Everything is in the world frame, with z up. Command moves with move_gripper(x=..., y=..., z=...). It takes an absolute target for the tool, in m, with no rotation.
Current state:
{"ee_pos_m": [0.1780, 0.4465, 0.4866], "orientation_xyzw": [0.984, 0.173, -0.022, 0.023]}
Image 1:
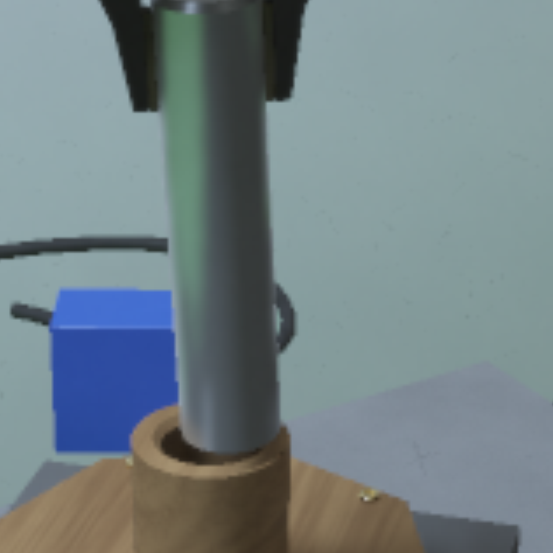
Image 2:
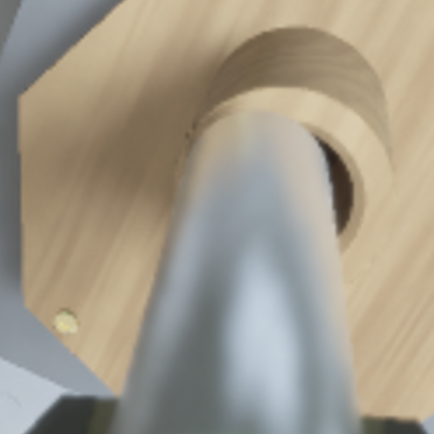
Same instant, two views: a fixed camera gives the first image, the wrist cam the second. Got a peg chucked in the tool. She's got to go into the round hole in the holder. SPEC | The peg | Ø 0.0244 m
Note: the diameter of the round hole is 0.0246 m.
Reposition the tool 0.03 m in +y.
move_gripper(x=0.1780, y=0.4765, z=0.4866)
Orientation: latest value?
[0.984, 0.173, -0.022, 0.023]
